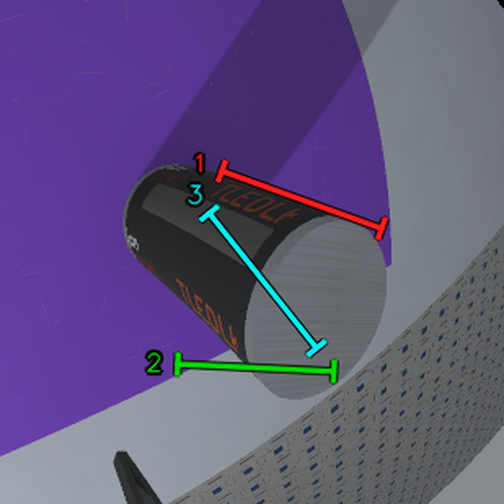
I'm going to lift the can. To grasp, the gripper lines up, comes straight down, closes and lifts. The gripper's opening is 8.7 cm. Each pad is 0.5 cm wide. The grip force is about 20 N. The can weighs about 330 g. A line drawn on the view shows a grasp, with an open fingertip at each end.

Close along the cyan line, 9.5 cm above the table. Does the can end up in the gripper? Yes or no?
Yes
